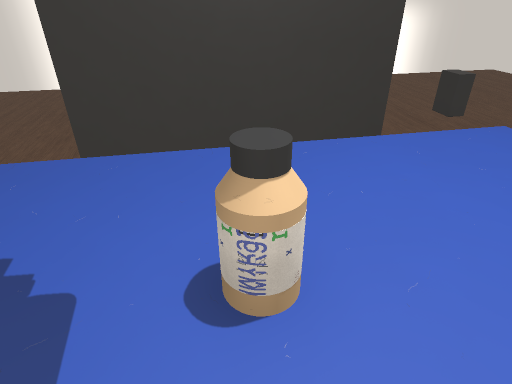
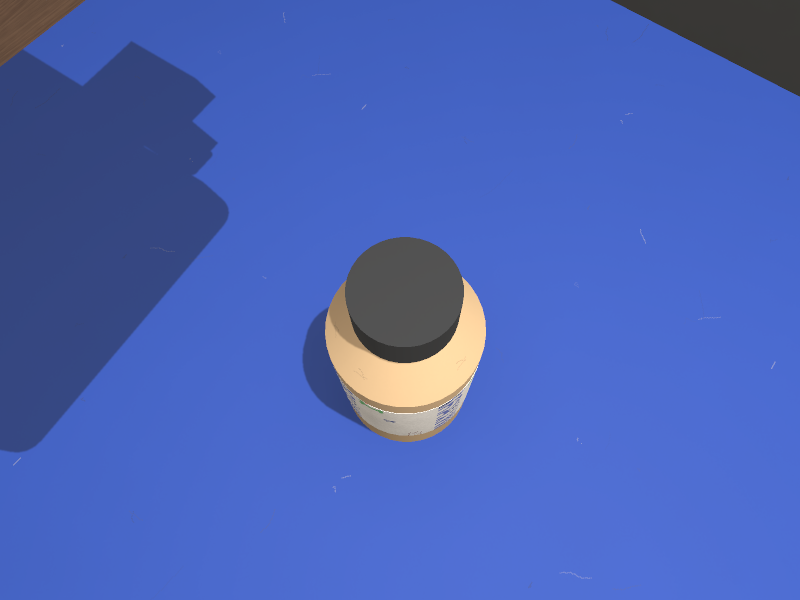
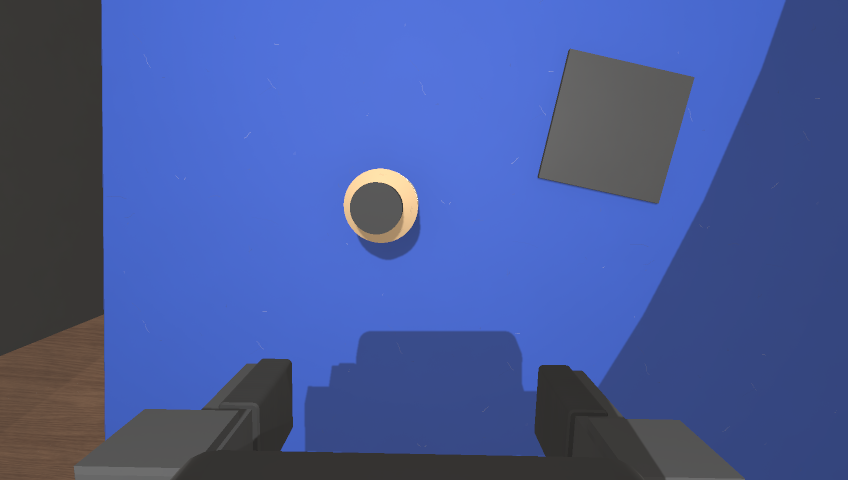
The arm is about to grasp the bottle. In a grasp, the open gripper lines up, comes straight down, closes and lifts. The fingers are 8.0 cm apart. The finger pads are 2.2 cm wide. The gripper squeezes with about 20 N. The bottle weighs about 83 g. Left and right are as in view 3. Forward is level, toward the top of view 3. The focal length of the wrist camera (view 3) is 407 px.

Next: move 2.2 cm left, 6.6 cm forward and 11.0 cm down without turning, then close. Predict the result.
It's held firmly, and lifts cleanly.
